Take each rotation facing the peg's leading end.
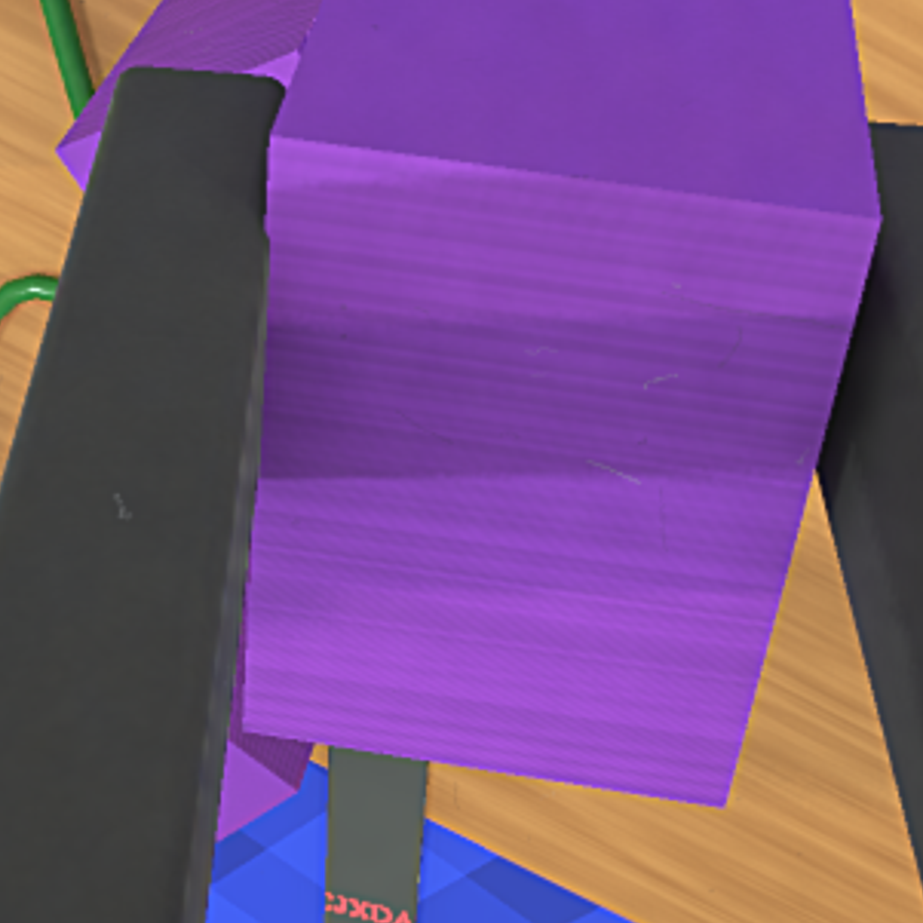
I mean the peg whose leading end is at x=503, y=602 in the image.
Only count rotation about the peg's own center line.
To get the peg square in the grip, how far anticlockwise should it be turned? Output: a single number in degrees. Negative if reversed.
-7
